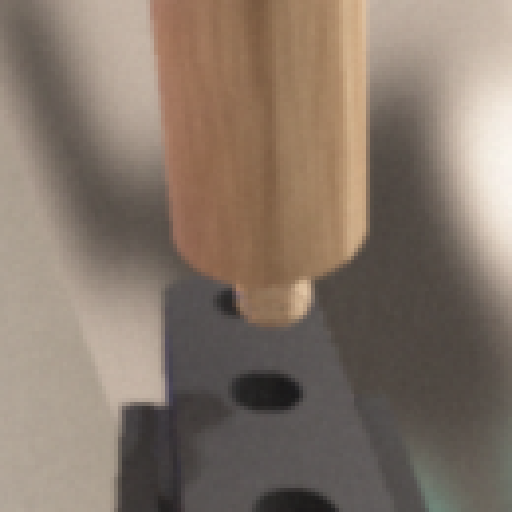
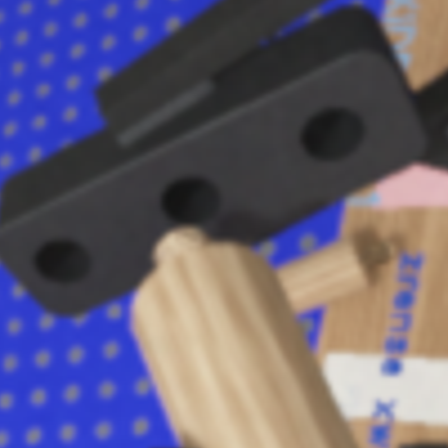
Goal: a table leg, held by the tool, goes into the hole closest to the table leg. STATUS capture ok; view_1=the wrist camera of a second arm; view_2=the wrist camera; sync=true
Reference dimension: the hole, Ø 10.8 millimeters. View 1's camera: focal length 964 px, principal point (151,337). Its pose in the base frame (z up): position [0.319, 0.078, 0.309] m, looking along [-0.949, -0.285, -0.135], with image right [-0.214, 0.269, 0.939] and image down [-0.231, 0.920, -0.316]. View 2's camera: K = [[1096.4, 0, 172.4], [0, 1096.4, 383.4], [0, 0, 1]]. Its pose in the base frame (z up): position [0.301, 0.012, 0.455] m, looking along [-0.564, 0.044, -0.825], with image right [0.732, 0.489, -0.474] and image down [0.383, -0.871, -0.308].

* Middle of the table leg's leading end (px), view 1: (273,304)
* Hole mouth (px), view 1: (266,391)
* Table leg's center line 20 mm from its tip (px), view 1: (266,185)
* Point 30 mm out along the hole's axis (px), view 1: (275,196)
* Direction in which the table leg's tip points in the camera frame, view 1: [0.13, 0.73, 0.68]
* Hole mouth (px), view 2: (191,201)
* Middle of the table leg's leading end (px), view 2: (182,251)
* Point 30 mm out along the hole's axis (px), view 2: (197,318)
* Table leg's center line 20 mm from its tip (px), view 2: (217,330)
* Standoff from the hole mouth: 13.1 mm
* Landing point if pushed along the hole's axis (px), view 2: (179,203)
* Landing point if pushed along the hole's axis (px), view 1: (269,383)
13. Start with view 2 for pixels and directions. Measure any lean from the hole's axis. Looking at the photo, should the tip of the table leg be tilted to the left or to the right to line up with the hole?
To the right.
